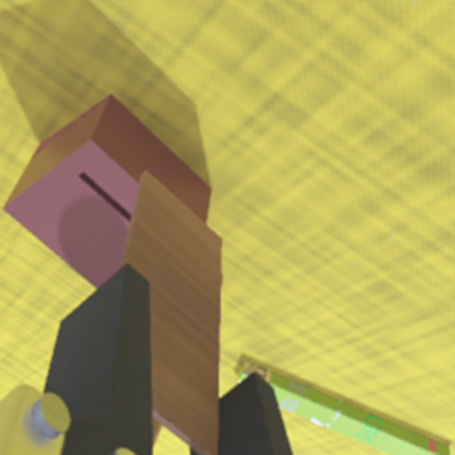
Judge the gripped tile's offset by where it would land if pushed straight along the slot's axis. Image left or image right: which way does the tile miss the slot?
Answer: Image right
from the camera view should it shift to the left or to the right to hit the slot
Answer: to the left
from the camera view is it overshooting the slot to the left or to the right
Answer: to the right
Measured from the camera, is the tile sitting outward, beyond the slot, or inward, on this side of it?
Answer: Inward
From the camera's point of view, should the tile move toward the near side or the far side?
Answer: Toward the far side.
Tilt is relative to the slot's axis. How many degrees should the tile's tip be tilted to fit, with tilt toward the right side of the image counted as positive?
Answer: 3°
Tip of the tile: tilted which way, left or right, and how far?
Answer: 3° to the left
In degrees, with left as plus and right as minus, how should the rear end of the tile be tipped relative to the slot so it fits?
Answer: +3°
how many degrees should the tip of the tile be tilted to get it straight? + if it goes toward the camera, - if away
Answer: +4°
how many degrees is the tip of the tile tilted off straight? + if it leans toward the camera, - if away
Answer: -4°
